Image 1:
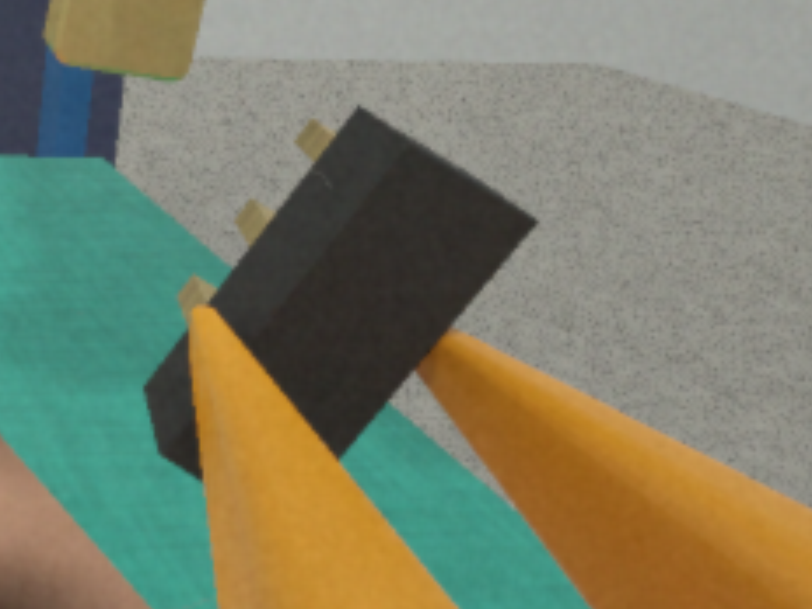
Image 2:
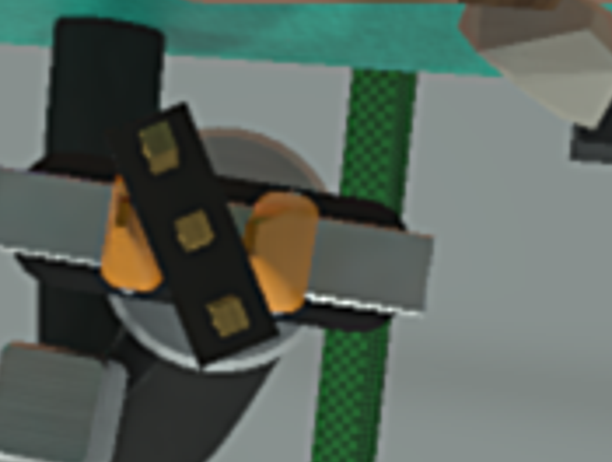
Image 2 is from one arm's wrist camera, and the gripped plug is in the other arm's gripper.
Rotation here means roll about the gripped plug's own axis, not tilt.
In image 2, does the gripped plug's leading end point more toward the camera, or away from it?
Toward
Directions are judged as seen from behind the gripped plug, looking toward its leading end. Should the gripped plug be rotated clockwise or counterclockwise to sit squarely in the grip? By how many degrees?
31 degrees counterclockwise
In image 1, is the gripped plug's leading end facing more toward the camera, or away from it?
Away
